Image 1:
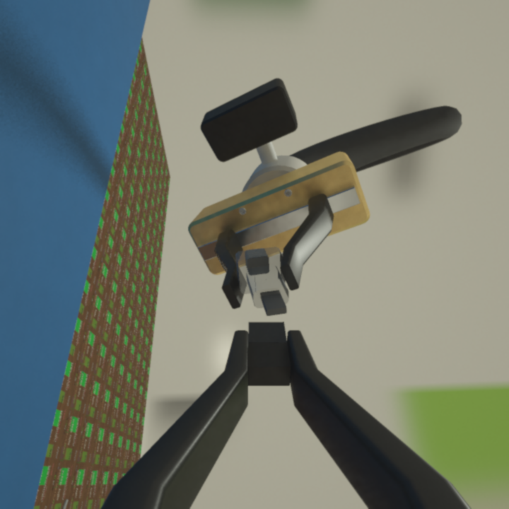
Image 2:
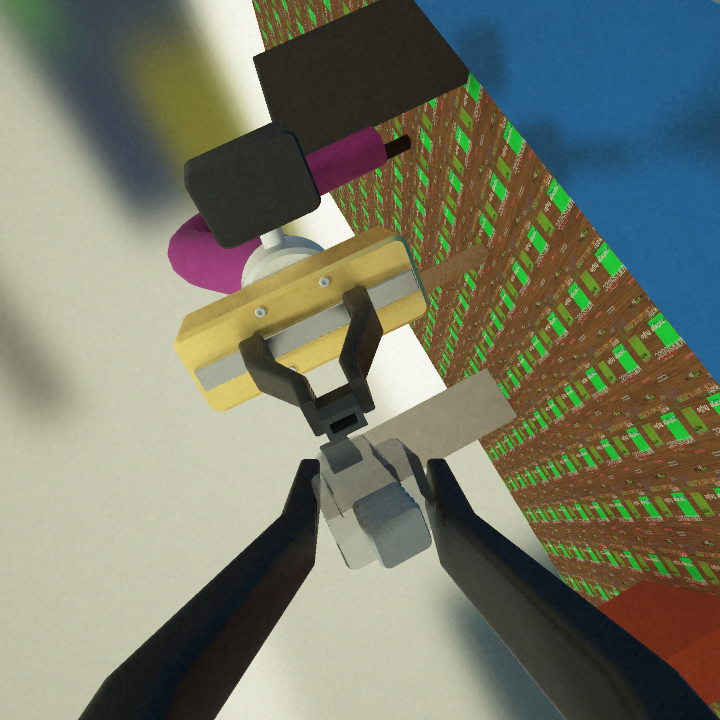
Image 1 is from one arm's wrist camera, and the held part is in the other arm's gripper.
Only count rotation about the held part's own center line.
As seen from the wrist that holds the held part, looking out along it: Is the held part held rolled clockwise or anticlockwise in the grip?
Anticlockwise

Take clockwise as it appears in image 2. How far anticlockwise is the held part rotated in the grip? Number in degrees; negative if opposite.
22
